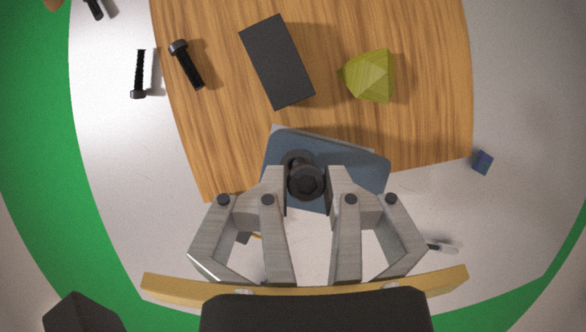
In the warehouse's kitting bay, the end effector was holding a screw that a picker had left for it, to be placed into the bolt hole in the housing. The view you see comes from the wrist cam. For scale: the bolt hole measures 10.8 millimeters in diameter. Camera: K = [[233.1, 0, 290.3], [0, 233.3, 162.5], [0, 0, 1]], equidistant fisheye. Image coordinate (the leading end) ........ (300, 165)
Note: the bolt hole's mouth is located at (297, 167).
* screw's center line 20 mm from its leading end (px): (303, 172)
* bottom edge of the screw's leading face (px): (300, 173)
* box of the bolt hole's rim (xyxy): [288, 158, 306, 175]
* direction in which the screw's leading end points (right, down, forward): [-0.01, -0.17, 0.98]
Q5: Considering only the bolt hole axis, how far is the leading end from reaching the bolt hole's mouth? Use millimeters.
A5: Hard to tell from nearly end-on: roughly 3 to 18 mm. A look from the side would help.
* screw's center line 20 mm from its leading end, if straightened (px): (303, 172)
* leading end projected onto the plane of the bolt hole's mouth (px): (300, 162)
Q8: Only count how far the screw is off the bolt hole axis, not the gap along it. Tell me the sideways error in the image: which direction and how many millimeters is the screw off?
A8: Right, 2 mm
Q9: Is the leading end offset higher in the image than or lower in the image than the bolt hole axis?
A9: higher
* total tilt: 0°
